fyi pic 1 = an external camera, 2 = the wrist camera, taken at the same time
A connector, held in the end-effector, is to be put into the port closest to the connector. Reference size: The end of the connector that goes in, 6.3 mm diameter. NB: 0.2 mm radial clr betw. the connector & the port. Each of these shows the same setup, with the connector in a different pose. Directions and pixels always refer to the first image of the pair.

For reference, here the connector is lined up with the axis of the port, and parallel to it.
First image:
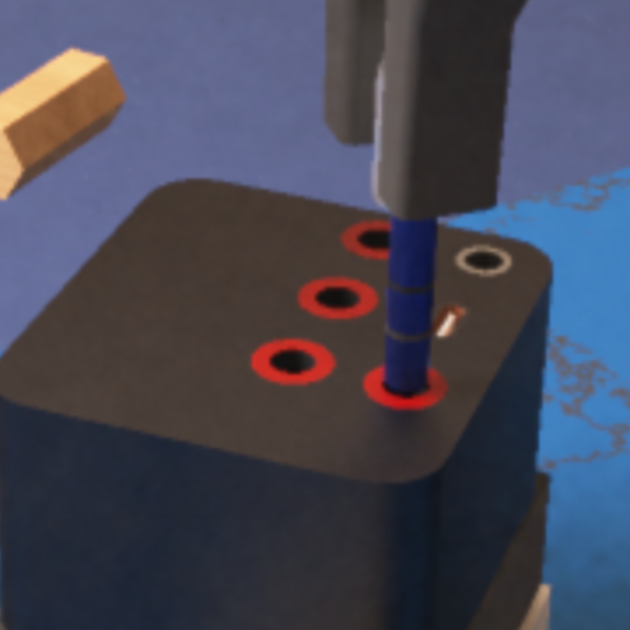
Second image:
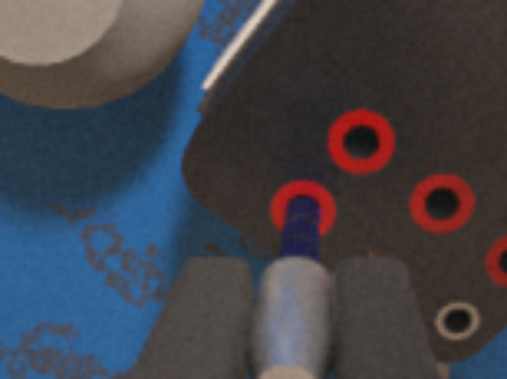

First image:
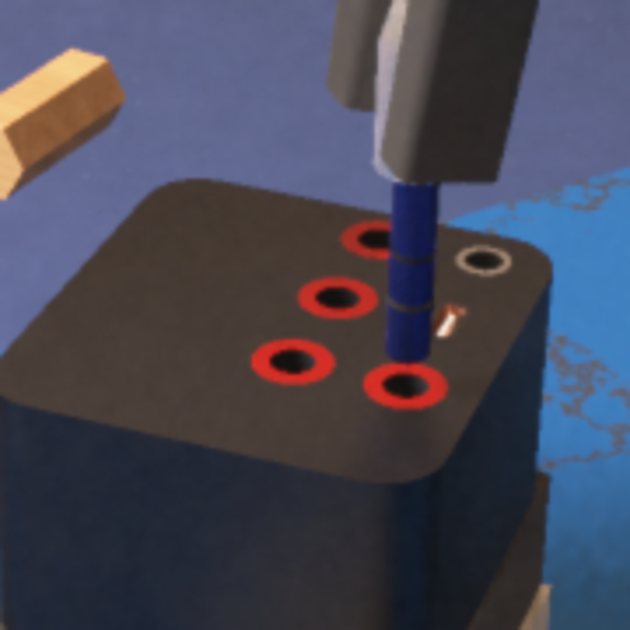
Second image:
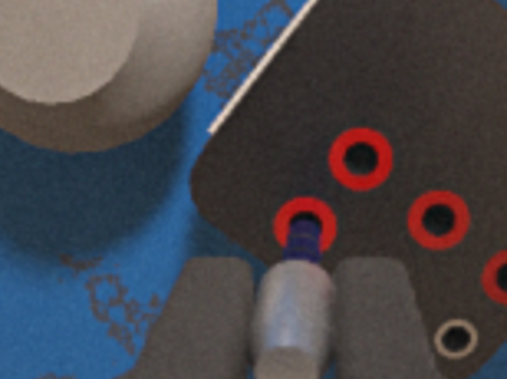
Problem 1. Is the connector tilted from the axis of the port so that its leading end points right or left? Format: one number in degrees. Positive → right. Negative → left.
0
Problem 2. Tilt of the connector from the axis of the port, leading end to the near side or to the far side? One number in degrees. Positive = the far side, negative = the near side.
0
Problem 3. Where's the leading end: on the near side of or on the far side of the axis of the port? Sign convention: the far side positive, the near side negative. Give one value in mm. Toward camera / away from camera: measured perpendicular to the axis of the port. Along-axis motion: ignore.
0.0

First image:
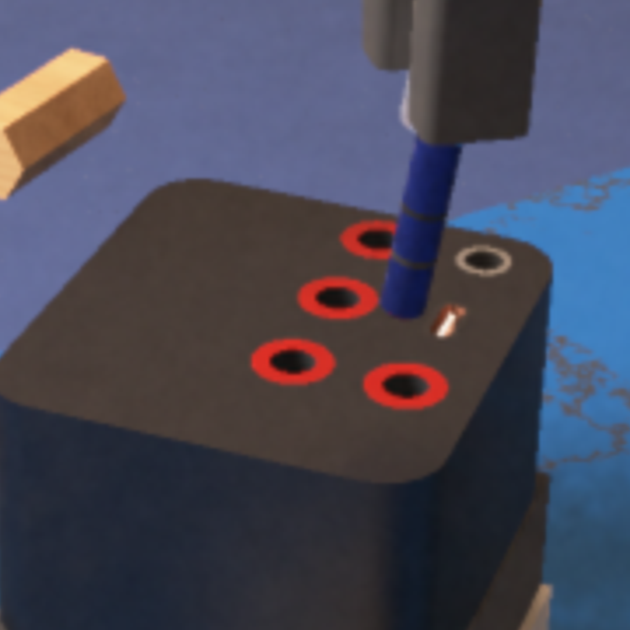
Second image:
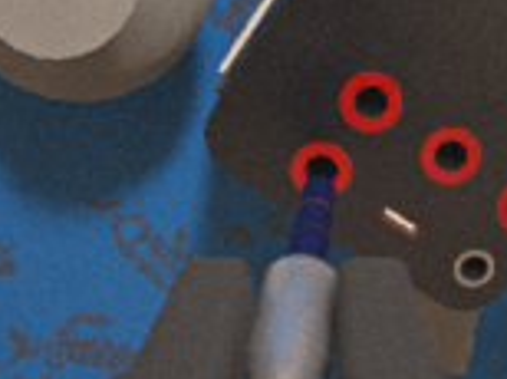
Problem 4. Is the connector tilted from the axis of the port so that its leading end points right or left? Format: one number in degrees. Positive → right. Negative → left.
-8
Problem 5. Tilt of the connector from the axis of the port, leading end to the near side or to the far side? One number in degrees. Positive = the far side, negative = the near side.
2
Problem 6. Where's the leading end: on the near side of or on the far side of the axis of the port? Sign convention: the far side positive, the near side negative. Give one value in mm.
-0.4
